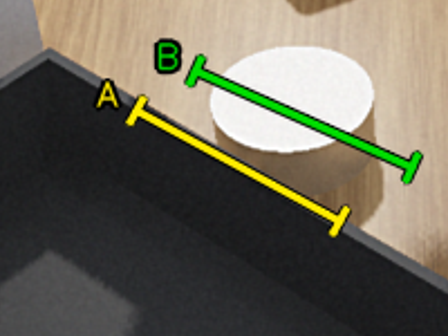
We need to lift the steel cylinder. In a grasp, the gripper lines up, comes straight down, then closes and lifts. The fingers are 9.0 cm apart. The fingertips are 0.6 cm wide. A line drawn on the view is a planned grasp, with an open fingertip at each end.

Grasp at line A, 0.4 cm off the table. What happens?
A finger catches its edge, and pushes it aside.
